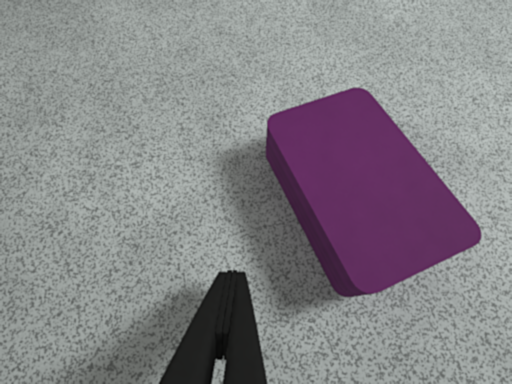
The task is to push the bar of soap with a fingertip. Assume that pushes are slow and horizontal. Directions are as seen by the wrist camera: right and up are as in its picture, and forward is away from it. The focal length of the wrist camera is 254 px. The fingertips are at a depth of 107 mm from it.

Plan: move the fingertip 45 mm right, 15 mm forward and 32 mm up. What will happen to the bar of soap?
It slides along with almost no turn.

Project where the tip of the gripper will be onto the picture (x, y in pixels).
(328, 203)

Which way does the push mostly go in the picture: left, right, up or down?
right

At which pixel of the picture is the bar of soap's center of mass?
(352, 184)

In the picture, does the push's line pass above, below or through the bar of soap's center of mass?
Through it
